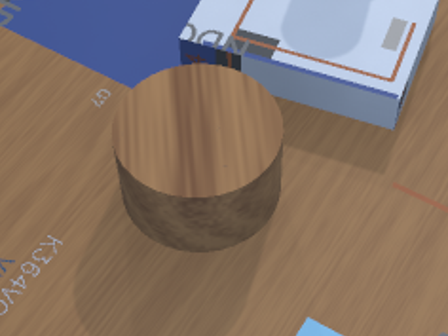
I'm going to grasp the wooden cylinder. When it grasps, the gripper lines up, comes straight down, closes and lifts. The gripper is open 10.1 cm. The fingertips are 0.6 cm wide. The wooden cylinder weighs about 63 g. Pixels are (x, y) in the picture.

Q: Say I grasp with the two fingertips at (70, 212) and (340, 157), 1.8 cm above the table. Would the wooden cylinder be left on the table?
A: No.
